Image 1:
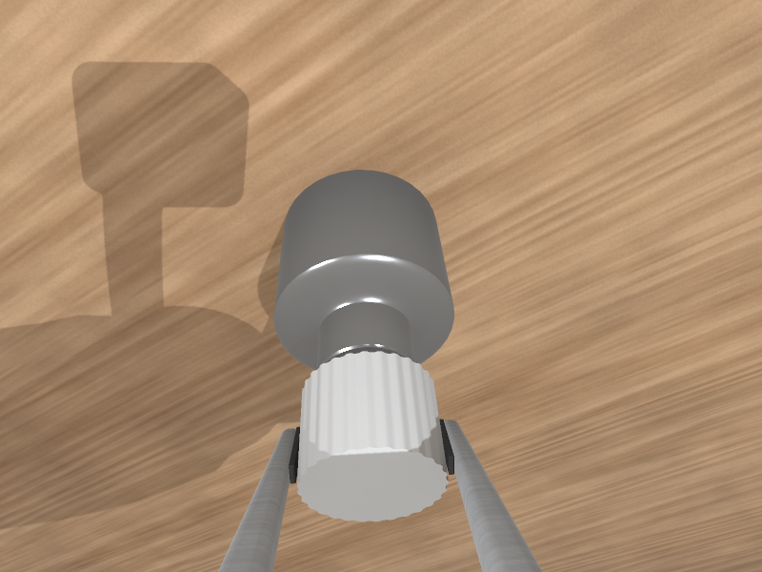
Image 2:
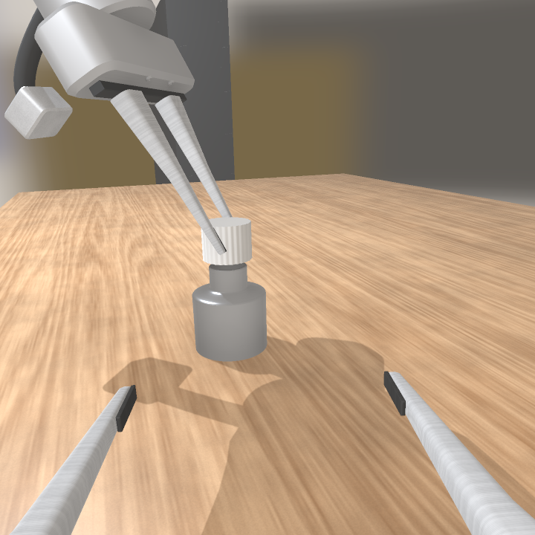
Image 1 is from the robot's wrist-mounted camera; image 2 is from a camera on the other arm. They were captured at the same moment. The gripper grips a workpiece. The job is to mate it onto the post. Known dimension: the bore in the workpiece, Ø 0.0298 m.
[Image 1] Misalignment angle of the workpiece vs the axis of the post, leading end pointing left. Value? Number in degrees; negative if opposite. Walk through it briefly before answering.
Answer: Leading end at (368, 394)
20 mm back along its center line: (371, 461)
If it were straight, that would be at (371, 461)
The difference has a component of 0.0 px right
At about 4.09 px/mm, that's 0.0 / 4.09 = 0.0 mm
Its tail end leans asin(0.0 / 20) = 0° that way
Final answer: 0
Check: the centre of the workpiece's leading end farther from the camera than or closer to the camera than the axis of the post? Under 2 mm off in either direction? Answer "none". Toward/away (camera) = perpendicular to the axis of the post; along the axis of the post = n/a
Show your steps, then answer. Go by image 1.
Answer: Image 1: leading end at (368, 394), post at (367, 378)
Image 2: leading end at (227, 258), post at (227, 265)
Let g be the gap along the axis, d the offset away from image 1's camera, and s the offset to the right in image 1
s ≈ 0.2 mm
In image 1 it looks 4.1 mm out along the axis: 0.79 g + 0.61 d = 4.1
In image 2 it looks 0.0 mm across the axis (right is positive): 0.95 d + 0.31 s = 0.0
Solving: g = 5.2 mm, d = -0.1 mm
Final answer: none
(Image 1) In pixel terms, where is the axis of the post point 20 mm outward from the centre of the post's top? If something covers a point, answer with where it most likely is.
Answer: (370, 442)
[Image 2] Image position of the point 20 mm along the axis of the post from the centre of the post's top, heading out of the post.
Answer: (226, 238)
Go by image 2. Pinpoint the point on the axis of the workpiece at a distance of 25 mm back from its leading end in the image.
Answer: (225, 224)
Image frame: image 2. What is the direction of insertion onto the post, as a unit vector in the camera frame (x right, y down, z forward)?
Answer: [0.02, 0.96, 0.29]
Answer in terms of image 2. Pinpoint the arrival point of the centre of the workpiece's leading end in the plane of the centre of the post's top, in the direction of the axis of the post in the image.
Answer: (227, 265)
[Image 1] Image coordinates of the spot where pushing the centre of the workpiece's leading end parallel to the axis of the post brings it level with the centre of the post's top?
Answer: (368, 378)
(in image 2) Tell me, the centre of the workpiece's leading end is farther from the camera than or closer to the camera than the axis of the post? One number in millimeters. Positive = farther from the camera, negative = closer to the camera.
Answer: 0.2
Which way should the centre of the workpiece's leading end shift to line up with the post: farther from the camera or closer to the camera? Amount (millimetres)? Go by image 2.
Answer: closer, 0.2 mm
